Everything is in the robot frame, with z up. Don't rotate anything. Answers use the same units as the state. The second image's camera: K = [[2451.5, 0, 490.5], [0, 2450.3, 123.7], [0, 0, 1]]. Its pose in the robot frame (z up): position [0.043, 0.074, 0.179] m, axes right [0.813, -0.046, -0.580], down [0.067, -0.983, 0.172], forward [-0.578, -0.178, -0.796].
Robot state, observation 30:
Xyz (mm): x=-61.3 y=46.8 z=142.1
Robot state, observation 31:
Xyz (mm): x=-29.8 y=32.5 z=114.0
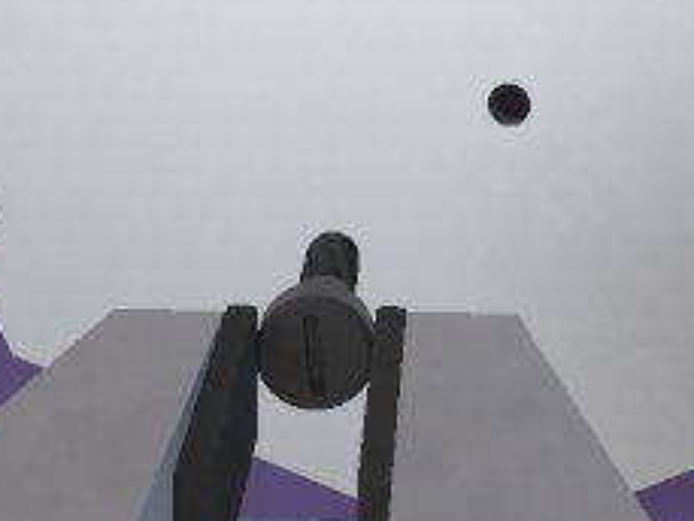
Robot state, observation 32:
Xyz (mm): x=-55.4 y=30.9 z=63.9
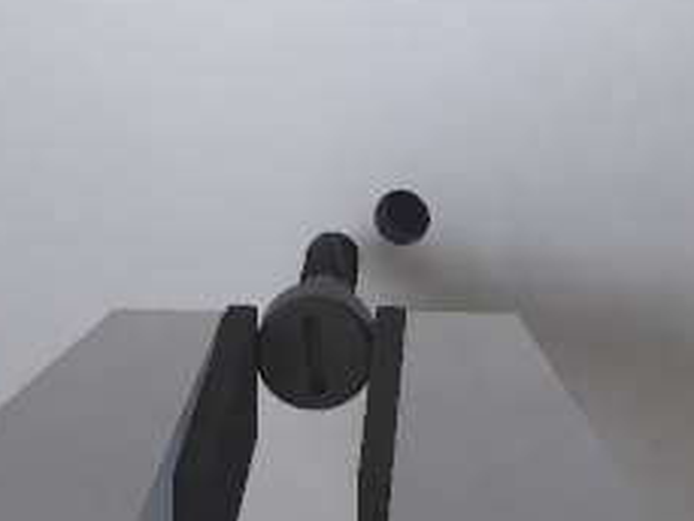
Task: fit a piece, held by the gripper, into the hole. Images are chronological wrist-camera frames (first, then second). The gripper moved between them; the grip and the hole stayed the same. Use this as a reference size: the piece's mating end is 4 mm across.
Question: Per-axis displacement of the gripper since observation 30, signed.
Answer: x=5.9 y=-15.9 z=-78.2
